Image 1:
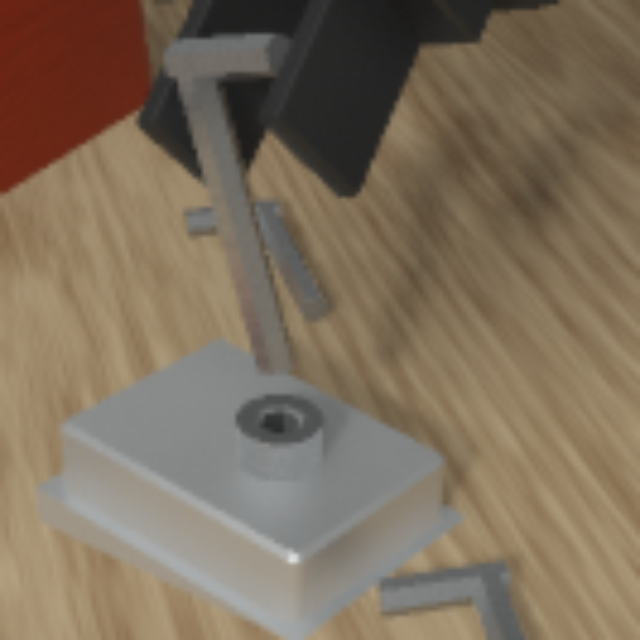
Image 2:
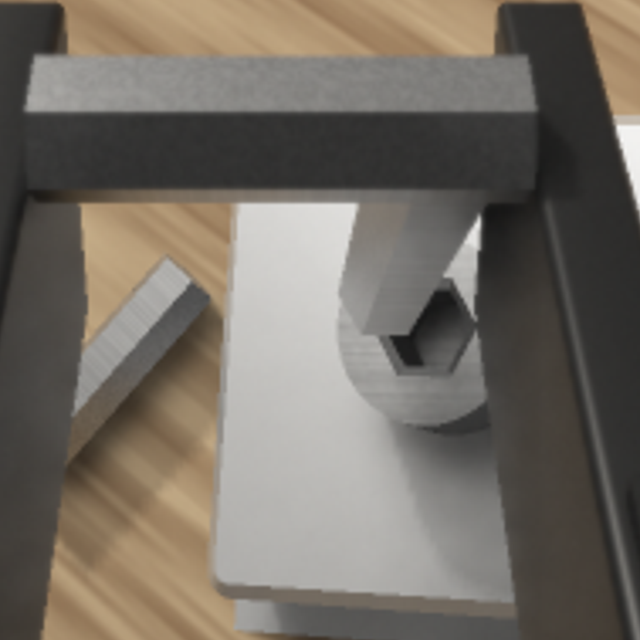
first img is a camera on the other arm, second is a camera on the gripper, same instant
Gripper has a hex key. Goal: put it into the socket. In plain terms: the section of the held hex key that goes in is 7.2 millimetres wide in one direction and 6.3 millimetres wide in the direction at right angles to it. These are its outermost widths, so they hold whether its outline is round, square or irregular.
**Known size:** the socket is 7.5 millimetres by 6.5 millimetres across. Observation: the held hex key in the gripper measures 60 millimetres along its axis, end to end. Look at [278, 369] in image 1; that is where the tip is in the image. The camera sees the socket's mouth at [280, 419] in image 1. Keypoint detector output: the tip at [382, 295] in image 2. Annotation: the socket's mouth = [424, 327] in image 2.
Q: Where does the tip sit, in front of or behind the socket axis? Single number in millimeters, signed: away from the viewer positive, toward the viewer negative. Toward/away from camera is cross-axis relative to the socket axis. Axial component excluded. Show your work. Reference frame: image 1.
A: Image 1: tip at [278, 369], socket at [280, 419]
Image 2: tip at [382, 295], socket at [424, 327]
Let g be the gap along the axis, d the offset away from image 1's camera, and s the offset to the right in image 1
s ≈ -0.5 mm
In image 1 it looks 9.0 mm out along the axis: 0.81 g + 0.58 d = 9.0
In image 2 it looks 4.0 mm out along the axis: 0.32 g - 0.88 d + 0.36 s = 4.0
Solving: g = 11.5 mm, d = -0.6 mm
Final answer: -0.6
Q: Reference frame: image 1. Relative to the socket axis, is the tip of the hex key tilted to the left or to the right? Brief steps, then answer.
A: Tip at [278, 369]
50 mm back along its center line: [203, 97]
If it were straight, that would be at [282, 116]
The difference has a component of 80.2 px to the left
At about 6.18 px/mm, that's 80.2 / 6.18 = 13.0 mm
Its rear end leans asin(13.0 / 50) = 15° that way, so its tip points to the right
Final answer: right
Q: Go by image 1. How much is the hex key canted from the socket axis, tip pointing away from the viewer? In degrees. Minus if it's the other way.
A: -15
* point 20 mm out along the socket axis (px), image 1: [281, 327]
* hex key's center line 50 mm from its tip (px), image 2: [438, 159]
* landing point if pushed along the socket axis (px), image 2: [424, 317]
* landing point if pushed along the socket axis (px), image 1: [277, 421]
